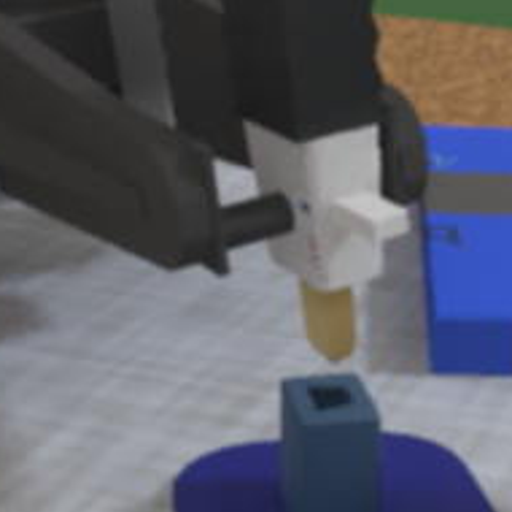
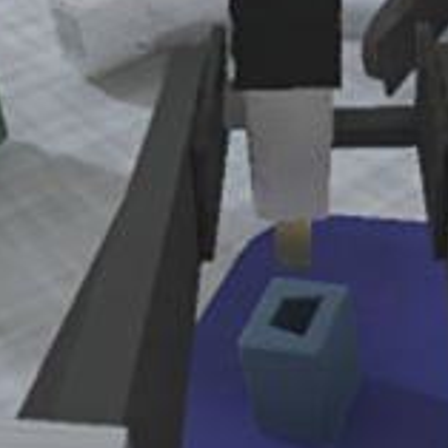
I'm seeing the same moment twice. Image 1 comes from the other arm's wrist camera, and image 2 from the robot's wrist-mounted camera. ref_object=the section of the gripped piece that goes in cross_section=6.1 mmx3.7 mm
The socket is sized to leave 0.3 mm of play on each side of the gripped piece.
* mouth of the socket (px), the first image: [329, 395]
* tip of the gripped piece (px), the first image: [335, 354]
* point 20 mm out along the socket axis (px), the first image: [330, 229]
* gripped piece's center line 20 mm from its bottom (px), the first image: [315, 182]
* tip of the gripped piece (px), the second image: [294, 258]
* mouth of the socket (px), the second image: [295, 313]
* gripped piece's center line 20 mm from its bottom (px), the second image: [290, 109]
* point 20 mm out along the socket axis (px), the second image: [270, 169]
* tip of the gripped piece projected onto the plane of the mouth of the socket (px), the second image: [301, 299]
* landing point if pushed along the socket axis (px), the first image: [334, 404]
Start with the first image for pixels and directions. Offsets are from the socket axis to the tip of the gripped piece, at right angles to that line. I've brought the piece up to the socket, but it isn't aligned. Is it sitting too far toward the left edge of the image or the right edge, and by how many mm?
The right edge, 0.6 mm
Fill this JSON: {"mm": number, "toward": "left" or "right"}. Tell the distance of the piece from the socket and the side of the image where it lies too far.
{"mm": 0.6, "toward": "right"}
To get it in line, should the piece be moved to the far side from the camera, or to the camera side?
To the far side from the camera, 2.4 mm.
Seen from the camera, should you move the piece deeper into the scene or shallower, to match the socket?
Deeper
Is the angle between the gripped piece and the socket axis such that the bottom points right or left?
right
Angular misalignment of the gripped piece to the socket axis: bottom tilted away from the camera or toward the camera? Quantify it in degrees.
away, 1.2°
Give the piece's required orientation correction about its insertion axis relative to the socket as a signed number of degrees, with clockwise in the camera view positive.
17.7°
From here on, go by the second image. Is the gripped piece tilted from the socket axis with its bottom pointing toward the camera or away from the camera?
away
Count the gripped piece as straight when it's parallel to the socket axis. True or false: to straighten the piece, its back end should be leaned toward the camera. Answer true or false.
false
